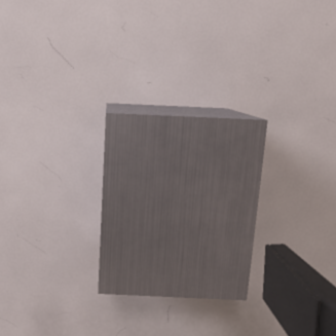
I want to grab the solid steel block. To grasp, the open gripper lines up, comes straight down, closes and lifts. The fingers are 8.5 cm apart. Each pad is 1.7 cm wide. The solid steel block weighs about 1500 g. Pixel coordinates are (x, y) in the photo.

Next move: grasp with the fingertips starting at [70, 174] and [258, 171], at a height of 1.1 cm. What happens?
It's held firmly, and lifts cleanly.
